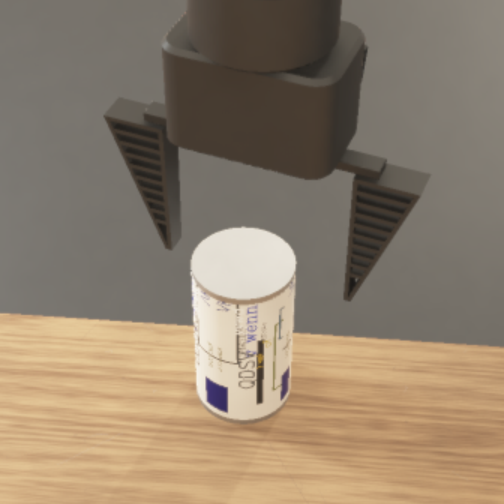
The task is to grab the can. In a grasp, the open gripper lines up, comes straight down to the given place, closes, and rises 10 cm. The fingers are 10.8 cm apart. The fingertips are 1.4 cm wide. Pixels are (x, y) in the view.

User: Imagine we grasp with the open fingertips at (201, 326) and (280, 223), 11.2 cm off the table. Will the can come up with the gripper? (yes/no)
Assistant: yes
